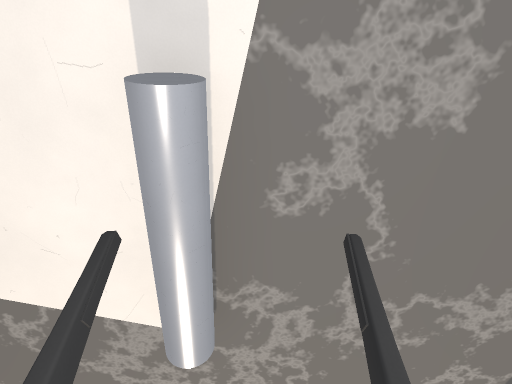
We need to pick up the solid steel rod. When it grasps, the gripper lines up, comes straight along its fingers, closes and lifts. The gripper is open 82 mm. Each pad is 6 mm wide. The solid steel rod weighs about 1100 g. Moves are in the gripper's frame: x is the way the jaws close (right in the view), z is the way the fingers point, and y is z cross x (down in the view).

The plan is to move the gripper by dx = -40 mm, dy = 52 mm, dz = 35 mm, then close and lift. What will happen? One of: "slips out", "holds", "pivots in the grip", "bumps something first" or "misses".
holds

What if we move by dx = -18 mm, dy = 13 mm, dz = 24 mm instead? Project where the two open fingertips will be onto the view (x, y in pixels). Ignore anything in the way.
[104, 206] and [288, 208]
